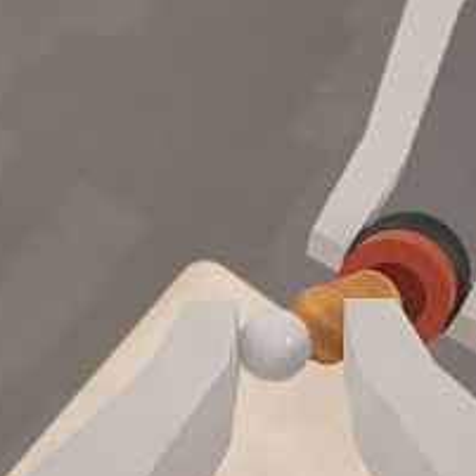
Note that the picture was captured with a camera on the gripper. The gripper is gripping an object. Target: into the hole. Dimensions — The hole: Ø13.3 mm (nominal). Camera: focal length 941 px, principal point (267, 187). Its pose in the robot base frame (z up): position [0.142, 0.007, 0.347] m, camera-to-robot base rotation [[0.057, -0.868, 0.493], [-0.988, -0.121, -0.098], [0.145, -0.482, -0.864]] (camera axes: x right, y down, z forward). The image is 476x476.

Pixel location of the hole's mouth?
(391, 296)

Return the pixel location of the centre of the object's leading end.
(374, 305)

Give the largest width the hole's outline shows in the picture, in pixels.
72 px

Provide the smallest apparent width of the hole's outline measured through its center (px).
67 px

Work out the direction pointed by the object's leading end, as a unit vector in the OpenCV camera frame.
[0.67, -0.14, 0.73]

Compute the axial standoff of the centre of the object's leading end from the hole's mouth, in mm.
13 mm

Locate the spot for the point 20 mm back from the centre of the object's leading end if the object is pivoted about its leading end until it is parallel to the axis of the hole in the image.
(348, 338)

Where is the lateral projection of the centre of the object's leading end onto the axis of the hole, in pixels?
(377, 315)

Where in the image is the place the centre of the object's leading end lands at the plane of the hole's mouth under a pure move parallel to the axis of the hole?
(388, 287)

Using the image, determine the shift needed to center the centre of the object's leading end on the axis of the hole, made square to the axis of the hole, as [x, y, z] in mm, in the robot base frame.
[-1.5, -0.8, -0.9]

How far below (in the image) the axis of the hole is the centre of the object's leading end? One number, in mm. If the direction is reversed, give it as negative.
-2

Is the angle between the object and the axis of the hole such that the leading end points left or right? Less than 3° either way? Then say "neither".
right

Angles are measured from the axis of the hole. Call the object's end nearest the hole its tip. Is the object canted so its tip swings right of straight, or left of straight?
Right

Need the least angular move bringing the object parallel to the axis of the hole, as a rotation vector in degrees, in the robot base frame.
[19, 5, 14]

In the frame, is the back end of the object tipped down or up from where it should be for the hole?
down

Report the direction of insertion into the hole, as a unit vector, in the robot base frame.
[0.60, -0.38, -0.70]

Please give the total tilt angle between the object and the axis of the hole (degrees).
24°
